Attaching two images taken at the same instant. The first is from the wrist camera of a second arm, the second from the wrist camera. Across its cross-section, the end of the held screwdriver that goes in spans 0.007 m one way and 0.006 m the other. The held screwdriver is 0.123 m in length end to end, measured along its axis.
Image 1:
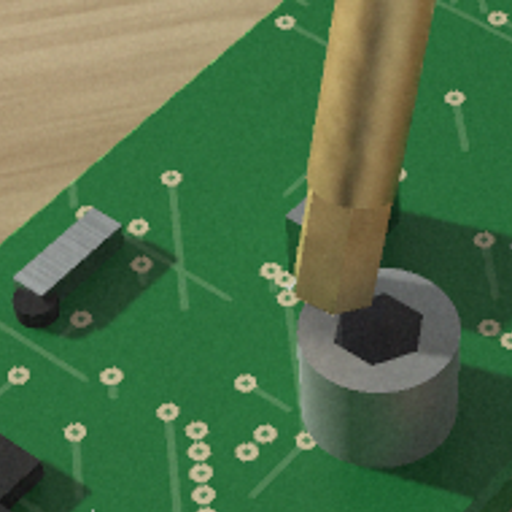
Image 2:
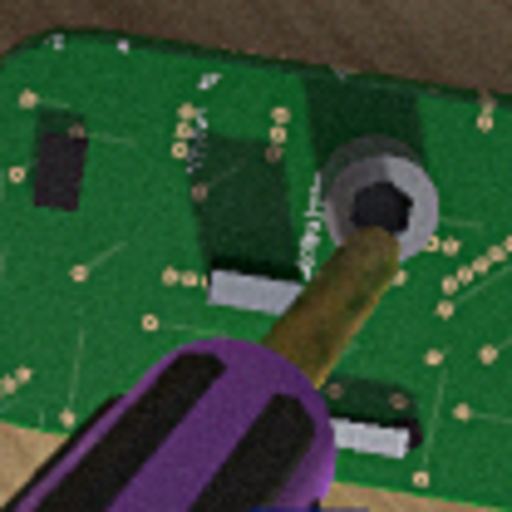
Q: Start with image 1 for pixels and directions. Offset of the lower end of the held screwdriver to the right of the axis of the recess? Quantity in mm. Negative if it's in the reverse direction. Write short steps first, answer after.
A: Tip at (331, 292), recess at (378, 328)
Gap along the axis ≈ 0.9 mm
Pushed straight in, it lands at (332, 300)
Its miss has a component of 46.0 px to the left
Scale that way ≈ 12.76 px/mm
Offset = 46.0 / 12.76 = 3.6 mm
Final answer: -3.6

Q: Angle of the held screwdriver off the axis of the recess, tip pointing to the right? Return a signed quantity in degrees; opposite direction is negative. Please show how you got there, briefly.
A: Tip at (331, 292)
20 mm back along its center line: (374, 63)
If it were straight, that would be at (325, 98)
The difference has a component of 49.4 px to the right
At about 14.04 px/mm, that's 49.4 / 14.04 = 3.5 mm
Its rear end leans asin(3.5 / 20) = 10° that way, so its tip points to the left
Final answer: -10

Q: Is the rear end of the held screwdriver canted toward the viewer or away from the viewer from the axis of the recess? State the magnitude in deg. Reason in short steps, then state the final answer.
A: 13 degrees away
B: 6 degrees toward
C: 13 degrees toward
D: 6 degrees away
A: Tip at (331, 292)
20 mm back along its center line: (374, 63)
If it were straight, that would be at (325, 98)
The difference has a component of 43.3 px away from the viewer
At about 9.86 px/mm, that's 43.3 / 9.86 = 4.4 mm
Its rear end leans asin(4.4 / 20) = 13° that way, so its tip points toward the viewer
Final answer: A

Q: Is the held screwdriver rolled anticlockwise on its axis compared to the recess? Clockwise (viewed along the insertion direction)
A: yes

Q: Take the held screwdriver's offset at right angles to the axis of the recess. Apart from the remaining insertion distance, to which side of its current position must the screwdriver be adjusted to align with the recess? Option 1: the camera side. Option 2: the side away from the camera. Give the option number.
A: 1

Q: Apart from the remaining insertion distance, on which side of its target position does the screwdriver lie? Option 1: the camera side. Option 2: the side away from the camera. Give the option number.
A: 2

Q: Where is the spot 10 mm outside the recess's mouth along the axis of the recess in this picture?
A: (378, 238)

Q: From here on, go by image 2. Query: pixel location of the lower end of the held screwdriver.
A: (373, 252)

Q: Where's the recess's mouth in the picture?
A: (381, 210)

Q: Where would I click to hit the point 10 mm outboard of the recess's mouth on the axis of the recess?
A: (390, 236)

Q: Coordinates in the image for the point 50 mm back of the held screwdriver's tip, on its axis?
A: (270, 388)

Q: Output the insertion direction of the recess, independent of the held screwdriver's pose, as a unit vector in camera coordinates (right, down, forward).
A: [0.07, -0.23, 0.97]

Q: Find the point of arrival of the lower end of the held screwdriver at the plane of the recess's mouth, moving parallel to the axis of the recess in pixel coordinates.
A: (373, 249)

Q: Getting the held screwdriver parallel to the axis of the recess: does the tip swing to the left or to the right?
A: left

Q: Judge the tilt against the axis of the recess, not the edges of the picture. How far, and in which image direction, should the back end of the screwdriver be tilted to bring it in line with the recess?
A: 14° to the right

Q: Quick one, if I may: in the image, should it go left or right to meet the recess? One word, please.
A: right

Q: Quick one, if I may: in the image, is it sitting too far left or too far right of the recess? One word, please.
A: left
